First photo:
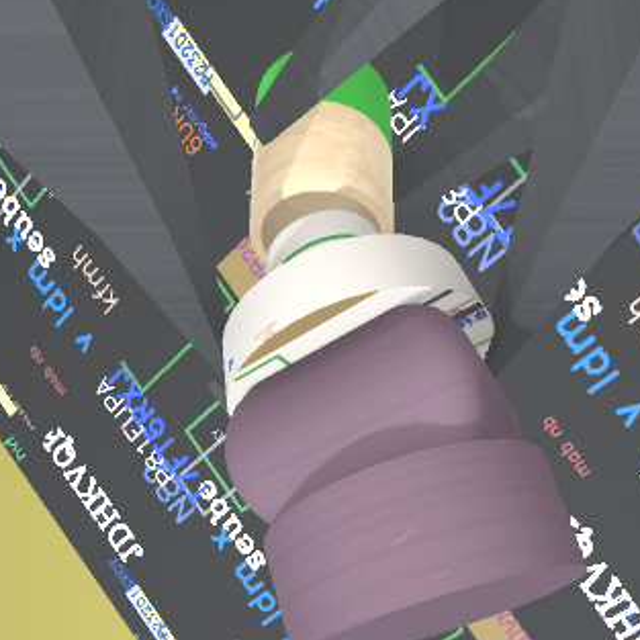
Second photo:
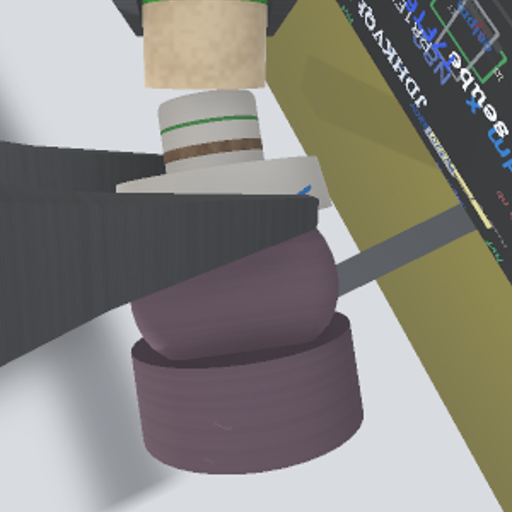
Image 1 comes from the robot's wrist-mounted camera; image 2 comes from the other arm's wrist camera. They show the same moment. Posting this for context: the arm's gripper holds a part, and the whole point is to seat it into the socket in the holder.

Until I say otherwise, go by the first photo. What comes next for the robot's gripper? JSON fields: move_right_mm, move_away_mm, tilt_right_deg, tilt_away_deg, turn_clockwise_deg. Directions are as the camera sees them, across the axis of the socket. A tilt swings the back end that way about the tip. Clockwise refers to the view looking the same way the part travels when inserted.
{"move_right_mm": 0.1, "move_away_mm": -0.3, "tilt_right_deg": -16, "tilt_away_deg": 0, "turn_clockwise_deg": 0}
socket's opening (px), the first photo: [321, 240]
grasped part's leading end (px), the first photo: [321, 254]
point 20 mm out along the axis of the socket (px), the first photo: [320, 316]
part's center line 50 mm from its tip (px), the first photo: [385, 454]
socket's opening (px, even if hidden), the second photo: [204, 86]
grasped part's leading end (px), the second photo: [205, 100]
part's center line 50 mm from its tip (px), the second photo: [232, 284]
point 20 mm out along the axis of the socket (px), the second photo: [204, 160]
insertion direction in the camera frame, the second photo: [0.00, -0.98, -0.22]
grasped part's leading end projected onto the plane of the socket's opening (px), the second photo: [205, 86]
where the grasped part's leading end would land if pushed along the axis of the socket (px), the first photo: [321, 241]

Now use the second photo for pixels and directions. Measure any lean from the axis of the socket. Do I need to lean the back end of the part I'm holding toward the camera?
No.

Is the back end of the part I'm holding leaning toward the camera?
Yes.

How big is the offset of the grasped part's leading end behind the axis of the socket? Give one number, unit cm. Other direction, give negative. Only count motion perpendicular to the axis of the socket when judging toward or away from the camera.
+0.02
